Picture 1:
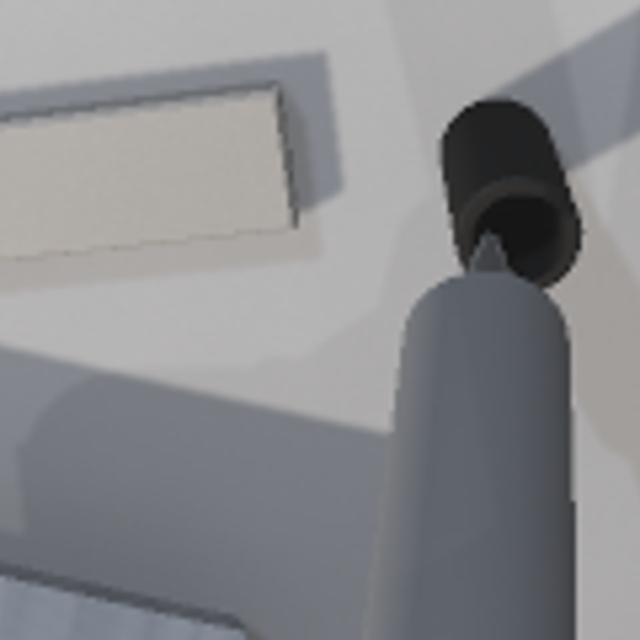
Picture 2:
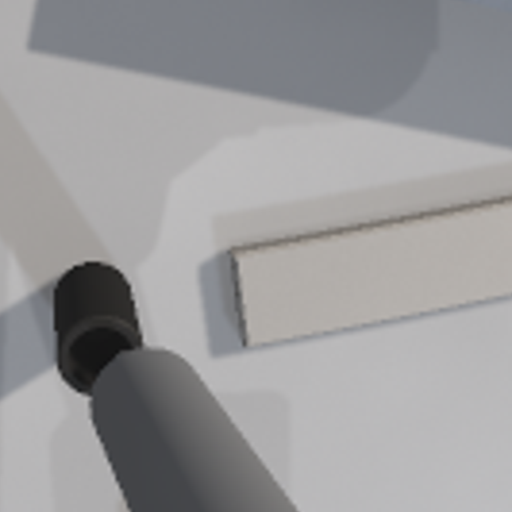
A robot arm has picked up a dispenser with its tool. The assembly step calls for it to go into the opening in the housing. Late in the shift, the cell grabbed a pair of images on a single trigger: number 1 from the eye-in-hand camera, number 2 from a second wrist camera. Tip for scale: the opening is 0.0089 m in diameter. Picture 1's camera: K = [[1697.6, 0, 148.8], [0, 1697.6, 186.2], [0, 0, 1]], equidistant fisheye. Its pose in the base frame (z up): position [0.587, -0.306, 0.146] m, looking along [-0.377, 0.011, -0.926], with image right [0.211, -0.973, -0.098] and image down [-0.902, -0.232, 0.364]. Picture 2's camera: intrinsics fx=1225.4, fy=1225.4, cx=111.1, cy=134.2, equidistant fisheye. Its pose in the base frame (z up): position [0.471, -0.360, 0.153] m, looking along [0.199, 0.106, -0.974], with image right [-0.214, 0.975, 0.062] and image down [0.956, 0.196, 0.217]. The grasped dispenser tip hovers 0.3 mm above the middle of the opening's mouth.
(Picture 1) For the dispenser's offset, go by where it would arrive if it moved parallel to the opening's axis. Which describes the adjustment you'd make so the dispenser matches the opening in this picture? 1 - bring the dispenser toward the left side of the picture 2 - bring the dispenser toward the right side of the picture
2
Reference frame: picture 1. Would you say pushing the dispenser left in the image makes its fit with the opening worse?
Yes
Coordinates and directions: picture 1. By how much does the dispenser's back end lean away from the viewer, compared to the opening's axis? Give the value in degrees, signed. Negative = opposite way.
4
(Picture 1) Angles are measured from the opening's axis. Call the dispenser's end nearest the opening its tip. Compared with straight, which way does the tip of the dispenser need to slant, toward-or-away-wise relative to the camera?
Away from the camera
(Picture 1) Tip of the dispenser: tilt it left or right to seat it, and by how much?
Left by 7°
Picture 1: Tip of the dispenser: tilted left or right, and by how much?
Right by 7°
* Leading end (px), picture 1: (489, 240)
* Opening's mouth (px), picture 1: (519, 239)
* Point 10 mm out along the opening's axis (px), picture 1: (531, 284)
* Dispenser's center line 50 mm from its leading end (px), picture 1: (472, 595)
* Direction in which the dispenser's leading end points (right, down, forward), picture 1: [0.19, -0.44, 0.87]
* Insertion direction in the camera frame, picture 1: [0.10, -0.36, 0.93]
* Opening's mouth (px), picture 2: (101, 358)
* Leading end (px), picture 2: (121, 357)
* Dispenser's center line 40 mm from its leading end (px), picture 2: (186, 472)
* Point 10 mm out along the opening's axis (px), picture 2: (105, 389)
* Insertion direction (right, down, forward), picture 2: [-0.06, -0.22, 0.97]
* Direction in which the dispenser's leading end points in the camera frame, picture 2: [-0.16, -0.12, 0.98]
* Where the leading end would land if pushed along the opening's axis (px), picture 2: (121, 357)
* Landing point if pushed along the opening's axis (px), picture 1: (489, 239)
